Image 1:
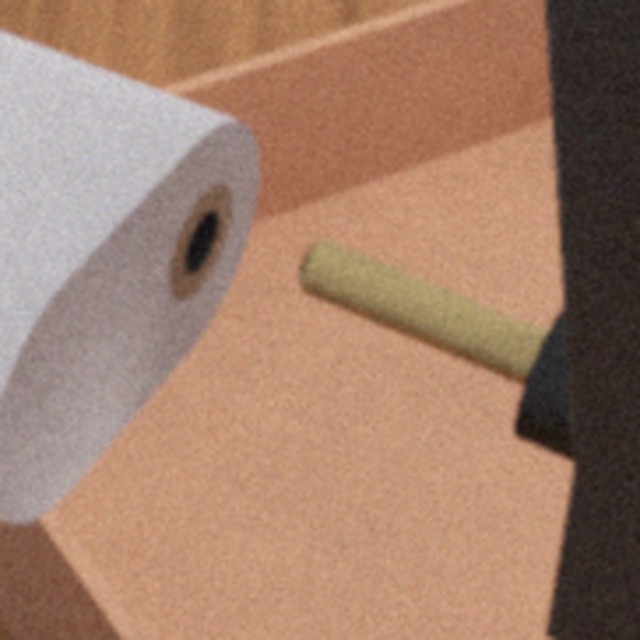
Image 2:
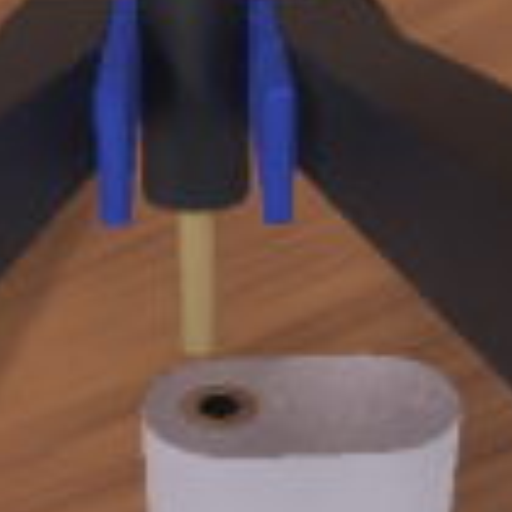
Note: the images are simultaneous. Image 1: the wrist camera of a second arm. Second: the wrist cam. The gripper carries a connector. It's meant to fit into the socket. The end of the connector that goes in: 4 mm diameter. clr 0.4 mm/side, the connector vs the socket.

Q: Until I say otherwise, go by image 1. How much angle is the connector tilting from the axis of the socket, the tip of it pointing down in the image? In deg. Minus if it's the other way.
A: -1.1
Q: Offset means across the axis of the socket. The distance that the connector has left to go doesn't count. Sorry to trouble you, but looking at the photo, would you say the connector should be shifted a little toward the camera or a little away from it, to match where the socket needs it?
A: toward
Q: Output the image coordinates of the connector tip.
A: (307, 263)
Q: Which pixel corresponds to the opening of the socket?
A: (201, 242)
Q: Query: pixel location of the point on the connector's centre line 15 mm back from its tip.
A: (507, 347)
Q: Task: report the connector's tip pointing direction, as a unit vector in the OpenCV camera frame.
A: [-0.86, -0.40, 0.33]
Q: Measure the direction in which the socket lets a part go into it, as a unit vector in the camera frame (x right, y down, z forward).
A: [-0.86, -0.38, 0.34]
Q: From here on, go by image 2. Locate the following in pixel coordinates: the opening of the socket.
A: (219, 406)
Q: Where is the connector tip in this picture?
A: (199, 350)
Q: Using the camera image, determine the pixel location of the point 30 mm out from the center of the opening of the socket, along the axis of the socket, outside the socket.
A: (215, 148)
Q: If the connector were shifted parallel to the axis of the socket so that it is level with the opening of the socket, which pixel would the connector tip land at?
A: (200, 407)
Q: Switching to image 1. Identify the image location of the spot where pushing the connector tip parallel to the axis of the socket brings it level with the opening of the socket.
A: (215, 226)
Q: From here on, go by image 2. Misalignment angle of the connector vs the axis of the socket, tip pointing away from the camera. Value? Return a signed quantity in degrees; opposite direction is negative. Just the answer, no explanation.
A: -1.5
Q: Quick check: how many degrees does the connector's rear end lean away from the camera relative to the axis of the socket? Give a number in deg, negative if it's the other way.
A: +1.5
